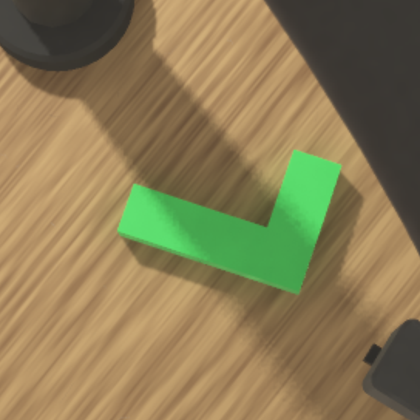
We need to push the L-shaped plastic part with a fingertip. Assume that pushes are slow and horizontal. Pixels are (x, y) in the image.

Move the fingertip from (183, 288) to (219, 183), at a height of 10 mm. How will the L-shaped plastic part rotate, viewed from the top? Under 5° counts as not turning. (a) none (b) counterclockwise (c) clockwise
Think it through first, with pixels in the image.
In the image, it goes mostly up.
The center of mass is at (243, 227).
The push's line passes left of the center of mass.
Pushing up, left of the center of mass, turns it clockwise.
Answer: c
